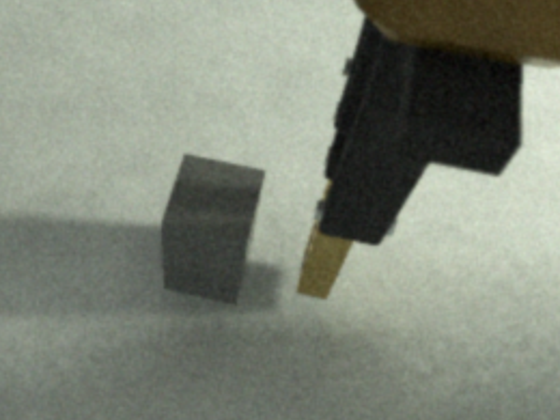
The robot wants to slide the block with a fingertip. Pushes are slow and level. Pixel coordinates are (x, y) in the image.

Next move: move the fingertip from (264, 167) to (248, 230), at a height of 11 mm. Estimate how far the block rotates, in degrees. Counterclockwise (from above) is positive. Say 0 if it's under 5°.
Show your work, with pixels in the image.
In the image, it goes mostly down.
The center of mass is at (211, 233). Projected to the push's height, it's at (210, 247).
The push's line passes right of the center of mass.
Pushing down, right of the center of mass, turns it clockwise.
Answer: -23
